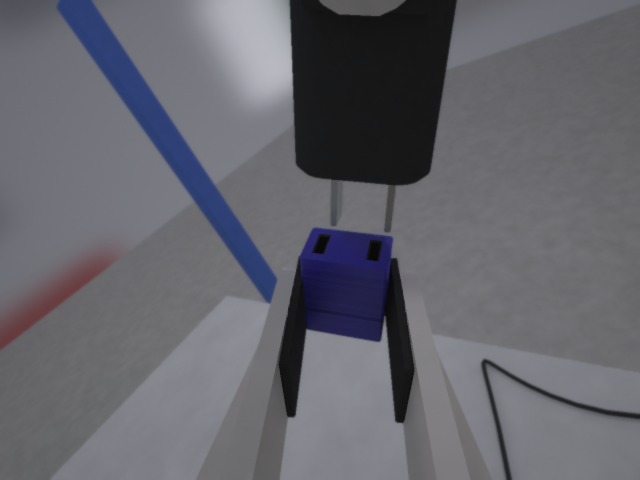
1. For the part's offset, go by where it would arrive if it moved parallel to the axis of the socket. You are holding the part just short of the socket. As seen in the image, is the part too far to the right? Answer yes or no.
Yes
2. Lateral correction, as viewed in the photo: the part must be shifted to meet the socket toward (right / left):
Left
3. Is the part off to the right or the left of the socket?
It's off to the right.
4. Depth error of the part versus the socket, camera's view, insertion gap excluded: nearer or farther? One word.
farther
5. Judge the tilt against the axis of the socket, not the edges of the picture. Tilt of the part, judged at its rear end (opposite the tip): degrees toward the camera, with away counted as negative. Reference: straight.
-6.7°
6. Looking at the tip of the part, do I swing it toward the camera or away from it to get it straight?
Away
